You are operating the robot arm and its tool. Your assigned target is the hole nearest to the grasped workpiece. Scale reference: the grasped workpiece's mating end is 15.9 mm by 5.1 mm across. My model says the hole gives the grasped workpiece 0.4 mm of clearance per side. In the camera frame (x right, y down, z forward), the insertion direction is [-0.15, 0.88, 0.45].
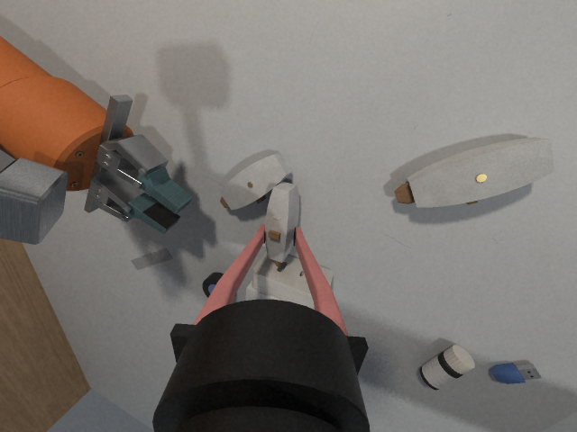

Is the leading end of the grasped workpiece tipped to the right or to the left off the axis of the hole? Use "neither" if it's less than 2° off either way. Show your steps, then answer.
Leading end at (278, 263)
50 mm back along its center line: (282, 219)
If it were straight, that would be at (286, 219)
The difference has a component of 3.3 px to the left
At about 1.13 px/mm, that's 3.3 / 1.13 = 2.9 mm
Its tail end leans asin(2.9 / 50) = 3° that way, so its leading end points to the right
So: right
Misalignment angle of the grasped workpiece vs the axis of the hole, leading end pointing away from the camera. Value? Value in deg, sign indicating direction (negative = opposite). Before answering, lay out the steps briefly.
If it were straight, the grasped workpiece would be seen about 50° from end-on
It's seen about 51° from end-on
Its tail end leans 51 - 50 = 1° further from the camera, so its leading end points nearer to the camera
So: -1
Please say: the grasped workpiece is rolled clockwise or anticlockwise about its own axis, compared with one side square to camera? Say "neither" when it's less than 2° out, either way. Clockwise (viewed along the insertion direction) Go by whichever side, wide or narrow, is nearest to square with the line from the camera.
clockwise
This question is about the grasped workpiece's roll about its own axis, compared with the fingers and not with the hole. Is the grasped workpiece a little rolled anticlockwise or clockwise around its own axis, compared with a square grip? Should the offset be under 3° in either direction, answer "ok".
clockwise
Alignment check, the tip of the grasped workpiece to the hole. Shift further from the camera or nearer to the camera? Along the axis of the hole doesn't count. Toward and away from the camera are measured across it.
nearer
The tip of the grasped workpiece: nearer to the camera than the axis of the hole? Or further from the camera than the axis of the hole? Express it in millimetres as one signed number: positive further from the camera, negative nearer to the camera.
+2.6
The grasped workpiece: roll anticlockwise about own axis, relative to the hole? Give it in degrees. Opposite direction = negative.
-3
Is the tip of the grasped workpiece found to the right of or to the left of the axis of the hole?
left
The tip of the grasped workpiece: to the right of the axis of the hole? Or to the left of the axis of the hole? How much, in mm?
3.6 mm left
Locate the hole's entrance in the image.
(282, 266)
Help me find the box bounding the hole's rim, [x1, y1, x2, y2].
[277, 261, 287, 271]
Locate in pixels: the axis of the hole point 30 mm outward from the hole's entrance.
(286, 240)
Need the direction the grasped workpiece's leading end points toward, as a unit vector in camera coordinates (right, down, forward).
[-0.09, 0.89, 0.45]
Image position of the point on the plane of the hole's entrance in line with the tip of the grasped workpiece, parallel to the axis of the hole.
(278, 264)
